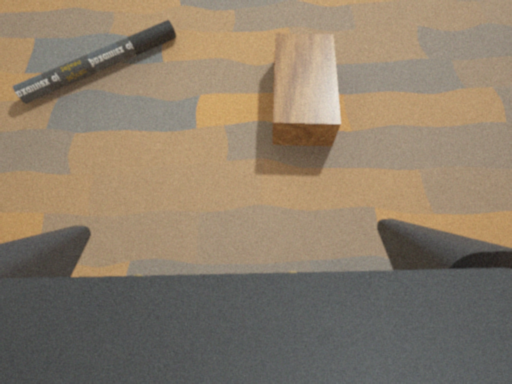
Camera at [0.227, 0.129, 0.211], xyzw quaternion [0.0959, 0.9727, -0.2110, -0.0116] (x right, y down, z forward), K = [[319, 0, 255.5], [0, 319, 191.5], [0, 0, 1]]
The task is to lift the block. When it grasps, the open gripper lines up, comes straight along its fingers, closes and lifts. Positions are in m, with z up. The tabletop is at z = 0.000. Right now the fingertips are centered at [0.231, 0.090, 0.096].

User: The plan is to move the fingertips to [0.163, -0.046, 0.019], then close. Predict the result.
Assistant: It's held firmly, and lifts cleanly.

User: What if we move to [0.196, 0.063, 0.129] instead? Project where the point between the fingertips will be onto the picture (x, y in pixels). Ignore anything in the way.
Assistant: [316, 98]

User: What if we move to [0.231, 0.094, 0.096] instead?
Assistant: [234, 236]

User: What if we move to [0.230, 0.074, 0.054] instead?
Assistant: [236, 224]

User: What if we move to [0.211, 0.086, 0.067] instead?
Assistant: [276, 230]
